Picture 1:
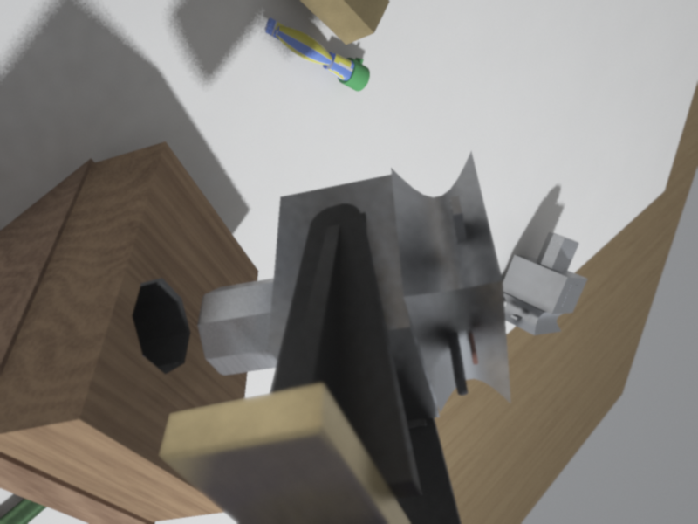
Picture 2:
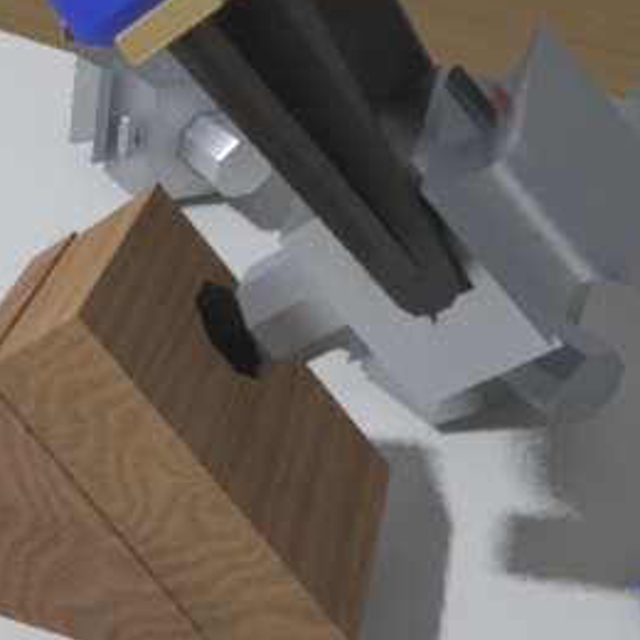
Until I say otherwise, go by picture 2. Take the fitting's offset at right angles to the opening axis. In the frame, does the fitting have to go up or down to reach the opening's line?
It has to go up in the frame.
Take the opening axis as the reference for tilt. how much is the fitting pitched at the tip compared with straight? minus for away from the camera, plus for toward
-4°
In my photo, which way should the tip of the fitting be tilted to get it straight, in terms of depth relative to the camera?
Toward the camera
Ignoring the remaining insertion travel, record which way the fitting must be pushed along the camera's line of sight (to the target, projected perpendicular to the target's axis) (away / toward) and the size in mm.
Away, 7 mm
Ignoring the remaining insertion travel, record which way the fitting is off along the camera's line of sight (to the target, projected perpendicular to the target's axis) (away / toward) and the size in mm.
Toward, 7 mm
